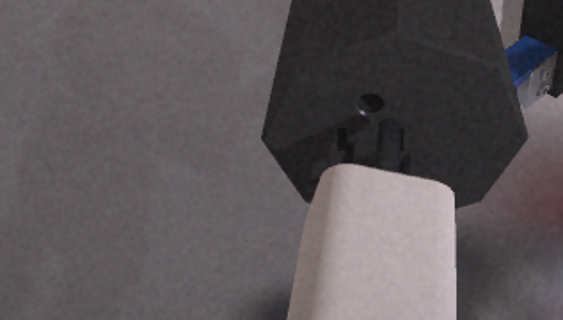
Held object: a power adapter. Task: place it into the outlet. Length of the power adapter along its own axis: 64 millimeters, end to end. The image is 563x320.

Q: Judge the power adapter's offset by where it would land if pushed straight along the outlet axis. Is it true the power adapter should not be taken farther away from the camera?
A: Yes

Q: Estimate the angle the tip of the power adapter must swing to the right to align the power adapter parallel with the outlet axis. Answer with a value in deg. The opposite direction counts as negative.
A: -3.2

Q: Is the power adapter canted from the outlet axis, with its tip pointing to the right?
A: Yes

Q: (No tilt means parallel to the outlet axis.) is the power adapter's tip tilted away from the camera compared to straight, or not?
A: no

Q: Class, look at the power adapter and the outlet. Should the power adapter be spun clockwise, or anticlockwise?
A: anticlockwise

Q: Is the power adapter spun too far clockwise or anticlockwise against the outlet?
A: clockwise

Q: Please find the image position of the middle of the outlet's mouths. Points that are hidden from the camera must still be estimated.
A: [370, 124]

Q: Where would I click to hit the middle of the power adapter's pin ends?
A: [382, 142]

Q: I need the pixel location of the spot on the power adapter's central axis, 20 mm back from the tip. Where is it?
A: [376, 215]

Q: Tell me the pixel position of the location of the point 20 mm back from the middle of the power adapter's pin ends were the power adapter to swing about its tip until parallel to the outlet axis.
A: [382, 211]

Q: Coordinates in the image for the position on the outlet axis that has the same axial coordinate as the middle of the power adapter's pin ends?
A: [369, 138]

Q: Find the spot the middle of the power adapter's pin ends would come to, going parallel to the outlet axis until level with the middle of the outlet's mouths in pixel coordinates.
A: [382, 127]
